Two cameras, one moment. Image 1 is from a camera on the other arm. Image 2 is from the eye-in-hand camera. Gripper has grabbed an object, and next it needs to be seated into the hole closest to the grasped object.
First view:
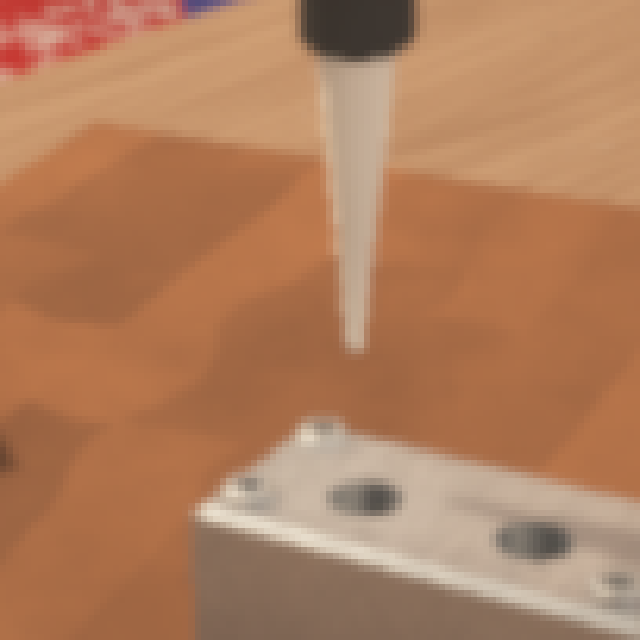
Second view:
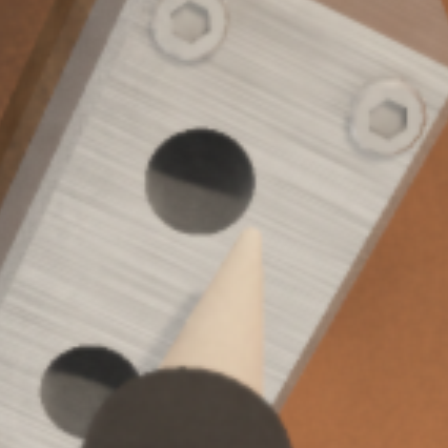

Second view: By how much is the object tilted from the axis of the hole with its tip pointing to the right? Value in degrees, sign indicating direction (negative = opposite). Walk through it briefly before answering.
Tip at [250, 239]
30 mm back along its center line: [208, 390]
If it were straight, that would be at [256, 393]
The difference has a component of 47.6 px to the left
At about 14.54 px/mm, that's 47.6 / 14.54 = 3.3 mm
Its rear end leans asin(3.3 / 30) = 6° that way, so its tip points to the right
=> +6
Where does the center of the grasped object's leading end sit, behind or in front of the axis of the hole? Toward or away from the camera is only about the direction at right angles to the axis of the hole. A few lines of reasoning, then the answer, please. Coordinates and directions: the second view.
The second view: tip at [250, 239], hole at [199, 182]
The first view: tip at [354, 347], hole at [365, 498]
Let g be the gap along the axis, d the offset away from the second view's camera, and s the offset to the right in the second view
s ≈ 4.3 mm
In the second view it looks 4.4 mm out along the axis: 0.32 g + 0.95 d - 0.04 s = 4.4
In the first view it looks 19.2 mm out along the axis: 0.89 g + 0.47 s = 19.2
Solving: g = 19.3 mm, d = -1.7 mm
=> in front
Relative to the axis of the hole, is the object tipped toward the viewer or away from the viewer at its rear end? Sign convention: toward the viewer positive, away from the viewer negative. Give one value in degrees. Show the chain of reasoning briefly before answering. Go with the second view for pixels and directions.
Tip at [250, 239]
30 mm back along its center line: [208, 390]
If it were straight, that would be at [256, 393]
The difference has a component of 2.6 px toward the viewer
At about 13.28 px/mm, that's 2.6 / 13.28 = 0.2 mm
Its rear end leans asin(0.2 / 30) = 0° that way
=> 0
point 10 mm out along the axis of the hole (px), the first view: [367, 428]
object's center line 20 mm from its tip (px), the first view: [355, 204]
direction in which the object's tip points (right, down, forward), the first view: [0.01, 0.85, 0.53]
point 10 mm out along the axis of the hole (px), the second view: [198, 220]
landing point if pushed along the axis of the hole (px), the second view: [247, 162]
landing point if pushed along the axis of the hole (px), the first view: [352, 482]
